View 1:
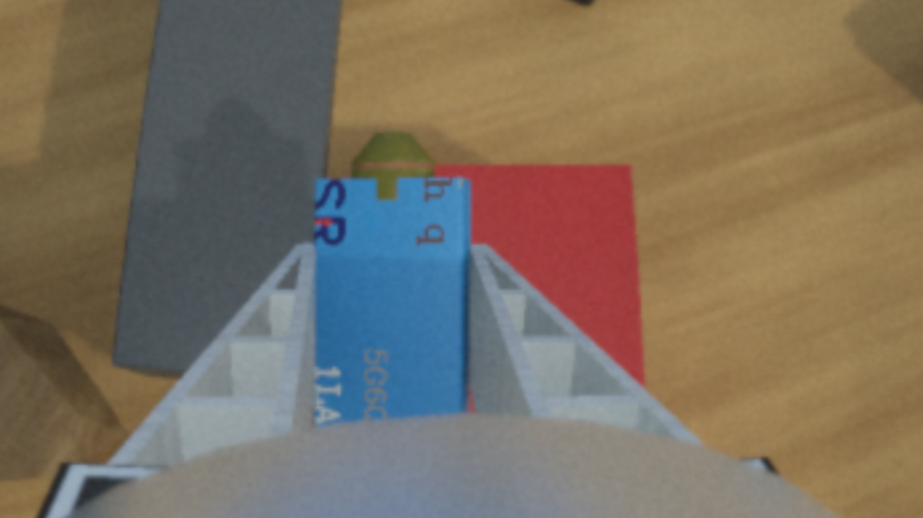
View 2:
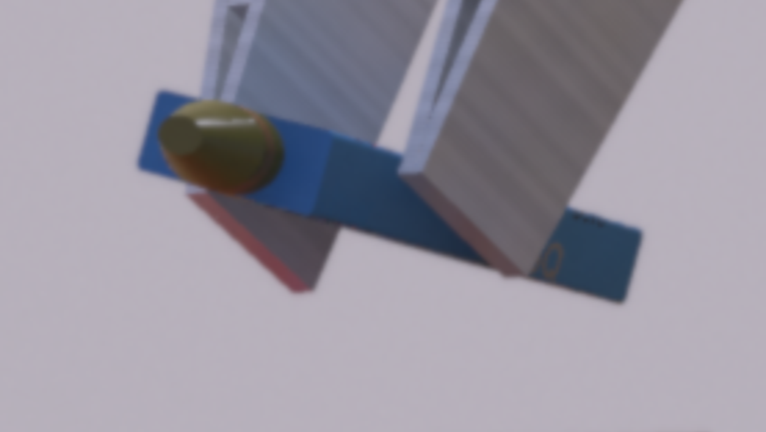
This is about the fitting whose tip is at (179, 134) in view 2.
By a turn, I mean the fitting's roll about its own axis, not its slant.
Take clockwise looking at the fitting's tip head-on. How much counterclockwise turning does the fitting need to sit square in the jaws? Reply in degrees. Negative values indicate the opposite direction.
15

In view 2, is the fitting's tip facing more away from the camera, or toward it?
Toward
